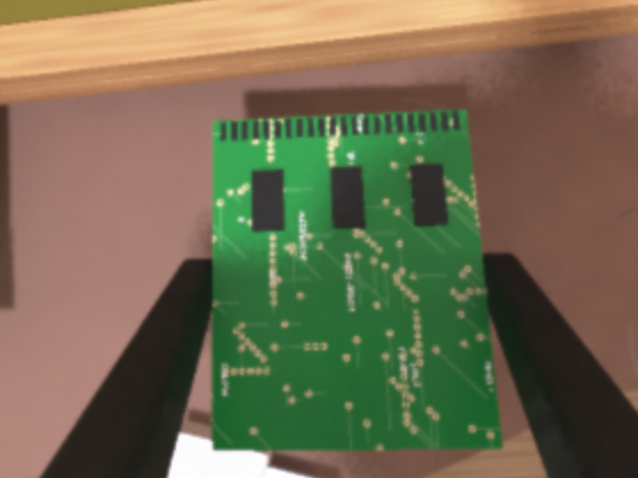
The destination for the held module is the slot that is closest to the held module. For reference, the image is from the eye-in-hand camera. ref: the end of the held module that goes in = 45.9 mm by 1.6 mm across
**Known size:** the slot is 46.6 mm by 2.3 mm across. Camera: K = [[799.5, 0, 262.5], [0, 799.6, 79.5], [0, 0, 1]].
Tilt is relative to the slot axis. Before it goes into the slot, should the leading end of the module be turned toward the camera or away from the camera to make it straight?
toward
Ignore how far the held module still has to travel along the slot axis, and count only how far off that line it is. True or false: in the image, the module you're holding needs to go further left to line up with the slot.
False
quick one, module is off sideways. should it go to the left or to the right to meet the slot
to the right
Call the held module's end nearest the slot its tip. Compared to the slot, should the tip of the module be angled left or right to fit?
Left.
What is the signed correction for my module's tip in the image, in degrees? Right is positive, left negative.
-2.5°
